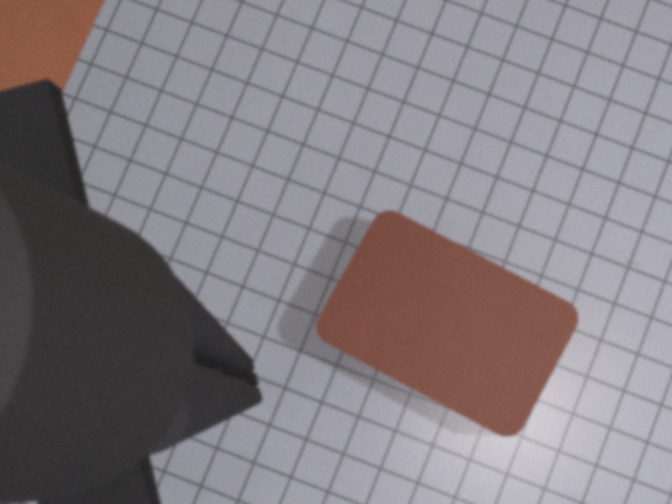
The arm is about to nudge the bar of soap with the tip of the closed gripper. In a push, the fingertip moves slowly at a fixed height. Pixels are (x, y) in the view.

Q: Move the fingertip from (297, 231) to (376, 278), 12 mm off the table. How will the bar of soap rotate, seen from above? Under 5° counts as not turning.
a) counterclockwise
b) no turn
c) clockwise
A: b
